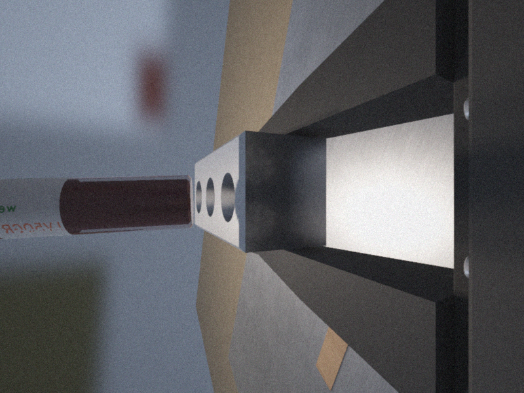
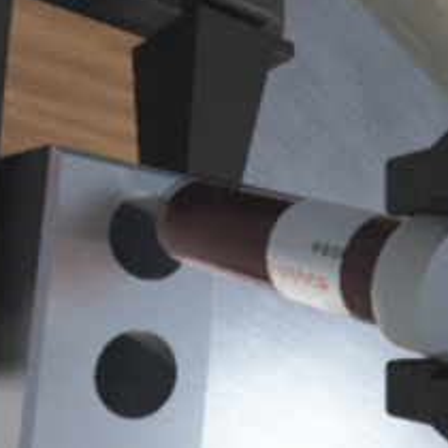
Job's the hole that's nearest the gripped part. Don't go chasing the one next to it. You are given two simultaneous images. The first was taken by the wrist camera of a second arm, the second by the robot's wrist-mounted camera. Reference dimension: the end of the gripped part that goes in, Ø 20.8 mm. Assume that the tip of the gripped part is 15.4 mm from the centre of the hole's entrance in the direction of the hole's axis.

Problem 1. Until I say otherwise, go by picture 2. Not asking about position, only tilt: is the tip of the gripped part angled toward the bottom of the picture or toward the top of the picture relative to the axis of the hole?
Up

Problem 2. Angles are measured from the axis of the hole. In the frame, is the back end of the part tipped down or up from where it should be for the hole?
down

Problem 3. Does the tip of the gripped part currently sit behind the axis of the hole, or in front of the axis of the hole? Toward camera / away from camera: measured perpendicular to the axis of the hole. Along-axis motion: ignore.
Behind

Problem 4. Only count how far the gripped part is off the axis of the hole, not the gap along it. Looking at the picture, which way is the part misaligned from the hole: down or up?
Up

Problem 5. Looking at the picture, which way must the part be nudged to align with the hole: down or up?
Down
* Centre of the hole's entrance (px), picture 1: [227, 197]
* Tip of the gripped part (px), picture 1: [192, 201]
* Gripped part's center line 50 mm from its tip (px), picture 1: [48, 207]
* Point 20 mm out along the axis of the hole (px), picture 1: [179, 197]
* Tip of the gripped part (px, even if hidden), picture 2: [193, 218]
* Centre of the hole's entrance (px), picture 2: [150, 236]
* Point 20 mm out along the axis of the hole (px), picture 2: [197, 232]
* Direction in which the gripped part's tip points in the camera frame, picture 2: [-0.74, -0.21, 0.63]
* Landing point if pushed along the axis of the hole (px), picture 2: [157, 222]
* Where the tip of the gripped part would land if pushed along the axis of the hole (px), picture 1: [229, 201]

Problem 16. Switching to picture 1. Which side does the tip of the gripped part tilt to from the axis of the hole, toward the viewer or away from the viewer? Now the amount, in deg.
Toward, 12.4°
